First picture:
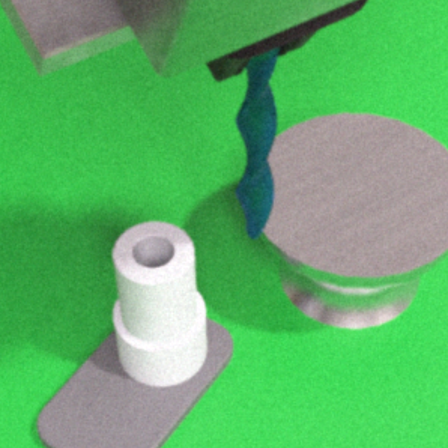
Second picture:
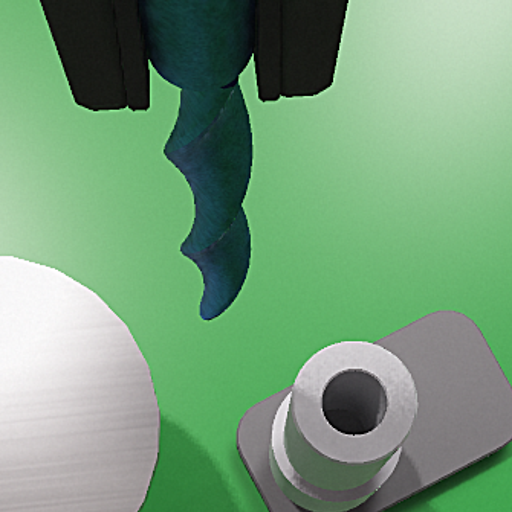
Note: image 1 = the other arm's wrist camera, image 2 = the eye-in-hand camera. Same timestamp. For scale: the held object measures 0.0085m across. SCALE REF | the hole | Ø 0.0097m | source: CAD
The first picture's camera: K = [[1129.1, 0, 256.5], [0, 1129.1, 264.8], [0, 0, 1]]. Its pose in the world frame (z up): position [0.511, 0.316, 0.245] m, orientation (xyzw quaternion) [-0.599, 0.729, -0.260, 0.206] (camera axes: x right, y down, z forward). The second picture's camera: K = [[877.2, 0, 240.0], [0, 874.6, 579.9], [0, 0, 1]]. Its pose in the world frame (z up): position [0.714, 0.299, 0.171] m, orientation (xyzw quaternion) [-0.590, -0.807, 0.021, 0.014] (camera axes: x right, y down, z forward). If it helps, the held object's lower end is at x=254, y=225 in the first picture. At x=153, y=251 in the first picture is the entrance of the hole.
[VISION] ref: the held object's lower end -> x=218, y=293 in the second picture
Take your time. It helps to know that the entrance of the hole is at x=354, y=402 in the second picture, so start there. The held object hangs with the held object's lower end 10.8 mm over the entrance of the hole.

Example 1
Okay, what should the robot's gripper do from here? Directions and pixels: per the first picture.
Shift the held object 23.0 mm to the left and 2.6 mm away from the viewer. Then slide it straight in.
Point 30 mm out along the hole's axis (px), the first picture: x=144, y=160
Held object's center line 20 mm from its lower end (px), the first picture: x=255, y=162
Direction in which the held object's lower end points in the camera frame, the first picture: [-0.01, 0.62, 0.78]
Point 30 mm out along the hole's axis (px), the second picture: x=388, y=334
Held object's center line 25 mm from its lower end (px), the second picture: x=212, y=204
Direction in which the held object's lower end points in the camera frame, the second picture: [0.00, 0.05, 1.00]
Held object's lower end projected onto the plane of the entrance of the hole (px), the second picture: x=220, y=320
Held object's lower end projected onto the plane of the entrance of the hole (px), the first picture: x=253, y=255
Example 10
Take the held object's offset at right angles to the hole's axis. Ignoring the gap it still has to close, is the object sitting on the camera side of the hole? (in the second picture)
No
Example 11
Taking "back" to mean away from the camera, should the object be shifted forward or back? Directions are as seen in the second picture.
forward
